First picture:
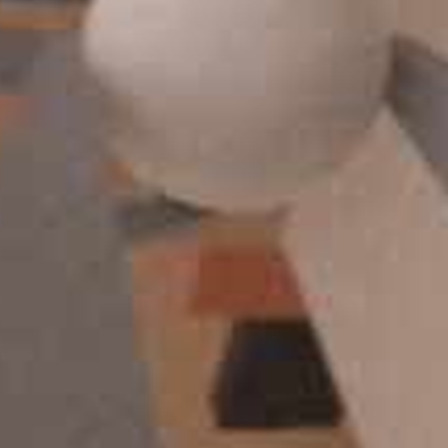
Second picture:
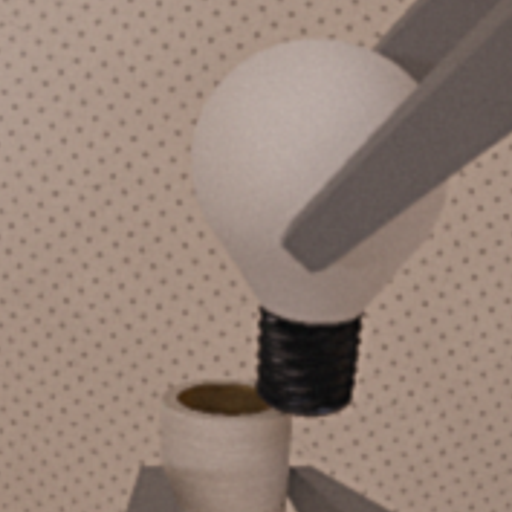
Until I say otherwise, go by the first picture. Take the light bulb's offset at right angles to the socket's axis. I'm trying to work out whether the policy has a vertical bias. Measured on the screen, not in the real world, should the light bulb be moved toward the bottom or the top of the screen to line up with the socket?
Top
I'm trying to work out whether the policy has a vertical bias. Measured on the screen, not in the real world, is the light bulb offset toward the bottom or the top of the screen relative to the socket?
Bottom
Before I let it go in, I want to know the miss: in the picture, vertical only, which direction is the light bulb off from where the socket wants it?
Down
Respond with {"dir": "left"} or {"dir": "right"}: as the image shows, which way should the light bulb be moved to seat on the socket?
{"dir": "right"}
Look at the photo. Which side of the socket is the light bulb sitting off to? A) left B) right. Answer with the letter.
A
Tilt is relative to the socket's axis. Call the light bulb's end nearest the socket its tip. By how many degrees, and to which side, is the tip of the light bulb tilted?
11° to the right
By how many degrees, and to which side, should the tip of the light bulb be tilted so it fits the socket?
11° to the left
